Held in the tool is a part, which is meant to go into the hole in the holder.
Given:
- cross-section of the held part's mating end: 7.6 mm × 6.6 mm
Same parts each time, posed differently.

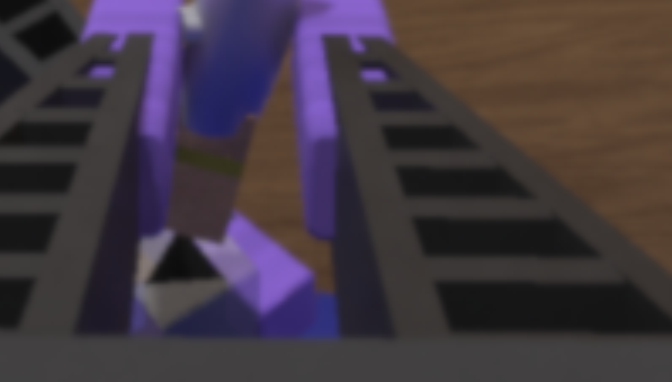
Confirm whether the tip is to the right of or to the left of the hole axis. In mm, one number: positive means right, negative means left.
1.2
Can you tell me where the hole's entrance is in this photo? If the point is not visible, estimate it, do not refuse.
(183,261)
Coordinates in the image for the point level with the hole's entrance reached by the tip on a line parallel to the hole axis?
(194,276)

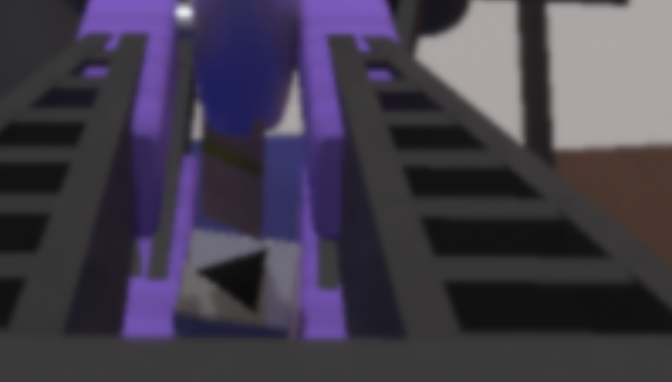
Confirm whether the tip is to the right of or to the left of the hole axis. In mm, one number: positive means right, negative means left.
0.2
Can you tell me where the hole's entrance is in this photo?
(239,276)
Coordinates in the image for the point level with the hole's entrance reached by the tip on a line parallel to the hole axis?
(241,275)

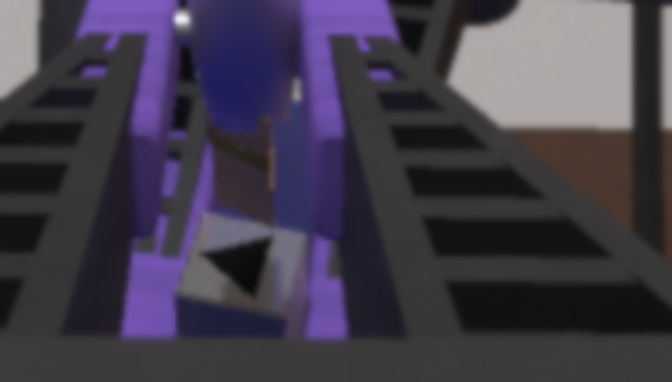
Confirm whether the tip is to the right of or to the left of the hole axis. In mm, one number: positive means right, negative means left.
1.4
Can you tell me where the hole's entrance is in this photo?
(242,262)
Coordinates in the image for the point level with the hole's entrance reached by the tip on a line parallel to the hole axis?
(254,266)

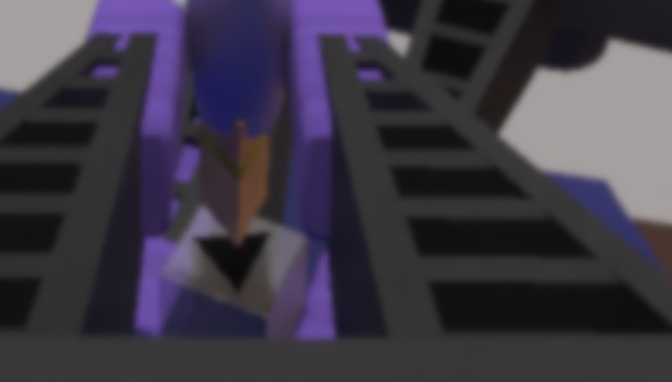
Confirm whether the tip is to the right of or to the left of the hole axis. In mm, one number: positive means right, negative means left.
0.0
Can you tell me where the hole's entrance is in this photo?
(234,253)
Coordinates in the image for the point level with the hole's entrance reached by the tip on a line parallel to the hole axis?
(234,252)

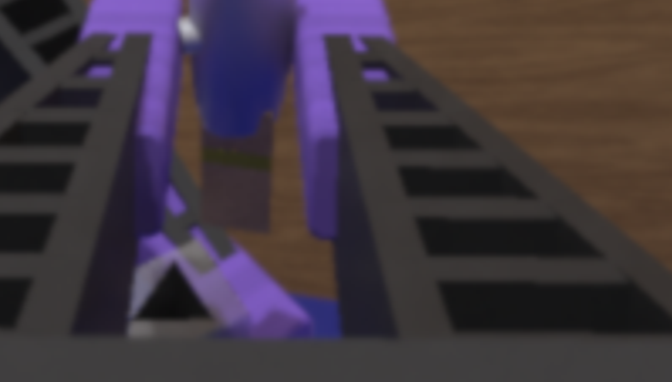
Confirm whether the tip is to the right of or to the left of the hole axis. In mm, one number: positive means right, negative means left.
7.3
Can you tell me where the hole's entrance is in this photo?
(173,299)
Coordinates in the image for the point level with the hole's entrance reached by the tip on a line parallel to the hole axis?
(237,265)

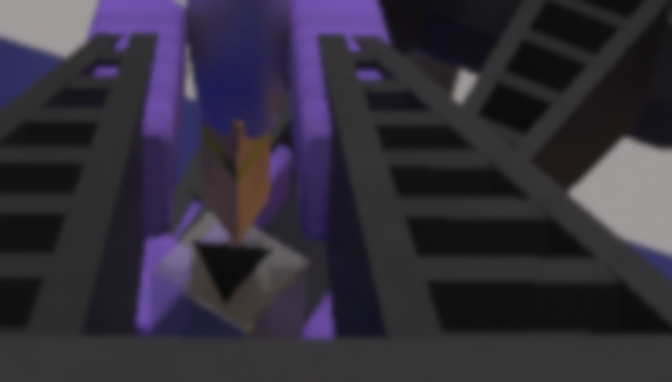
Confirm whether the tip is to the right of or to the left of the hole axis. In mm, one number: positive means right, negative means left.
0.4
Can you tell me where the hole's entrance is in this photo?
(230,264)
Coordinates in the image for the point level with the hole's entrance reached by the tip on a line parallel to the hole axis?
(234,246)

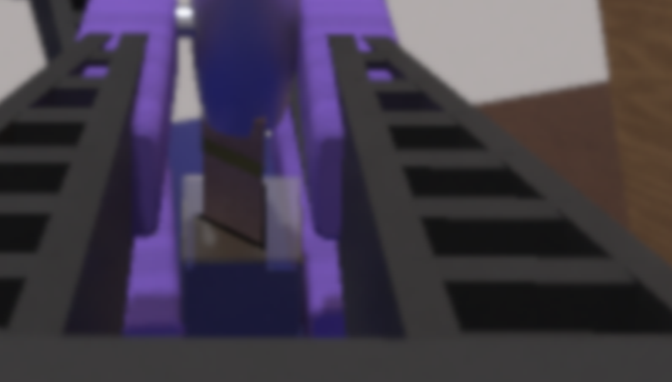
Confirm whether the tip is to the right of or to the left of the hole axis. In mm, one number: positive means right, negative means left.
0.0
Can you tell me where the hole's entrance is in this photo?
(242,216)
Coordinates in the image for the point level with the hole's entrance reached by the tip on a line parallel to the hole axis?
(242,216)

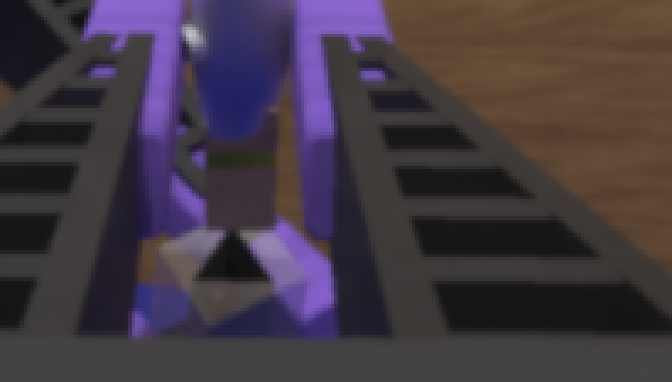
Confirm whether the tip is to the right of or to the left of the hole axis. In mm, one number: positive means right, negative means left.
0.0
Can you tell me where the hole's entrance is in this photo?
(233,261)
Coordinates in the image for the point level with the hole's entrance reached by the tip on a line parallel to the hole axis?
(233,261)
